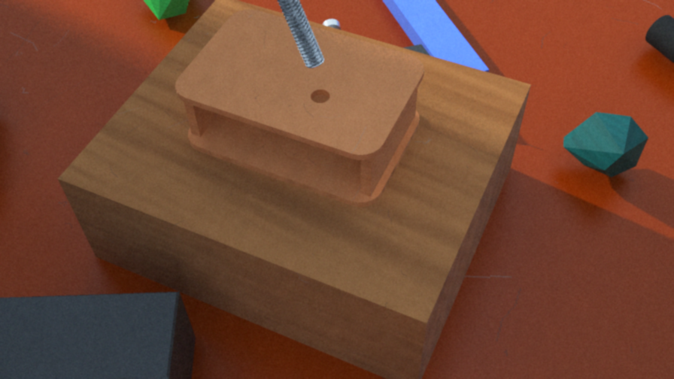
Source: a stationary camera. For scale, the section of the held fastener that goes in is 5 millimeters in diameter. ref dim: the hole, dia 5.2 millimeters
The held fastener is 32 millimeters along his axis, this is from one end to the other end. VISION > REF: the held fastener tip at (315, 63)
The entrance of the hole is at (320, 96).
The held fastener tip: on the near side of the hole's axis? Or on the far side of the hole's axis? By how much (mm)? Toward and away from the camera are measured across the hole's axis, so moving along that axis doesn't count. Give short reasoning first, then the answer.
Lower end at (315, 63), hole at (320, 96)
Gap along the axis ≈ 17.2 mm
Pushed straight in, it lands at (318, 112)
Its miss has a component of 15.7 px to the near side
Scale that way ≈ 2.67 px/mm
Offset = 15.7 / 2.67 = 5.9 mm
=> near side, 5.9 mm
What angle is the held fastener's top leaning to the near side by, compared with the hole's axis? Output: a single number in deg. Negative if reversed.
-15
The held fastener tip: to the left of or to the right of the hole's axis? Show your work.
Lower end at (315, 63), hole at (320, 96)
Gap along the axis ≈ 17.2 mm
Pushed straight in, it lands at (318, 112)
Its miss has a component of 2.8 px left
Scale that way ≈ 3.74 px/mm
Offset = 2.8 / 3.74 = 0.7 mm
=> left
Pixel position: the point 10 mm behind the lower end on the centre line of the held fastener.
(300, 28)
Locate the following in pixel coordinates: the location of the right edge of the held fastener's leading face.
(324, 60)
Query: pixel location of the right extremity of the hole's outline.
(329, 95)
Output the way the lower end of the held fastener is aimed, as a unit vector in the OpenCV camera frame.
[0.35, 0.74, 0.58]
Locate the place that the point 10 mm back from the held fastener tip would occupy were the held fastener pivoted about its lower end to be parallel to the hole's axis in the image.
(313, 31)
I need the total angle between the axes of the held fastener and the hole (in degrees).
23 degrees
